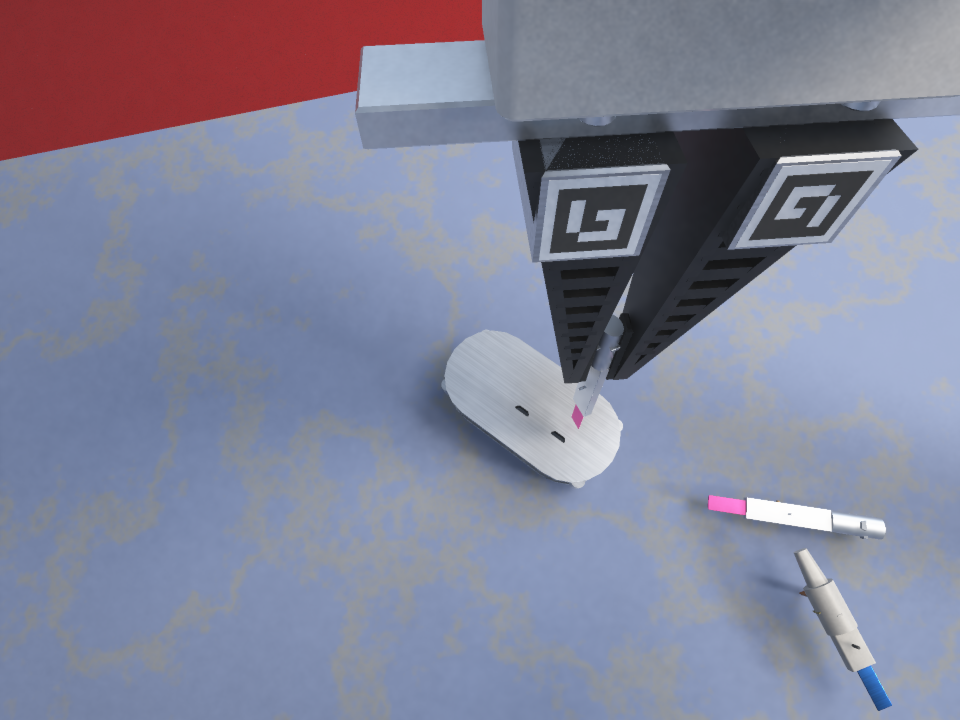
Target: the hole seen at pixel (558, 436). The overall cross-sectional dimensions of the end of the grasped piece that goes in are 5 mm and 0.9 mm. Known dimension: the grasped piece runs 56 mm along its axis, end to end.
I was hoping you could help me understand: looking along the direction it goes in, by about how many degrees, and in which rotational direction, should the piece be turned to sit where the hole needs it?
29° counterclockwise
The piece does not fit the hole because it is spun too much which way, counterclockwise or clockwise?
clockwise
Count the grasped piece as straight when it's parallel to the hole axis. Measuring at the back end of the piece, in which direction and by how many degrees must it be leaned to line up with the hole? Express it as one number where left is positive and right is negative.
+3°
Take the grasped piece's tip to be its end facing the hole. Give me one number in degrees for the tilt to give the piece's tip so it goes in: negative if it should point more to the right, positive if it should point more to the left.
-3°
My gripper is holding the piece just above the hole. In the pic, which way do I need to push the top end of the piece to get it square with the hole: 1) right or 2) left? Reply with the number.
2
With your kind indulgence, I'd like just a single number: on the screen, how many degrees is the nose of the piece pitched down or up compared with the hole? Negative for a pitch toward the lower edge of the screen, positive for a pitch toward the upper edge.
-15°
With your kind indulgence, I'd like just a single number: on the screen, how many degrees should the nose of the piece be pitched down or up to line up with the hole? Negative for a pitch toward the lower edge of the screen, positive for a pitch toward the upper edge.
+15°
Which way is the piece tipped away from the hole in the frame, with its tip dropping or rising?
dropping
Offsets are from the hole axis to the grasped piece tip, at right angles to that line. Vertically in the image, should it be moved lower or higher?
Lower
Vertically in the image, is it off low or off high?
High
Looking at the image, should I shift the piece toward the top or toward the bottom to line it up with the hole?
Shift it toward the bottom of the image.
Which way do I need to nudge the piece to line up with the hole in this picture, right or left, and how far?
Left, 5 mm
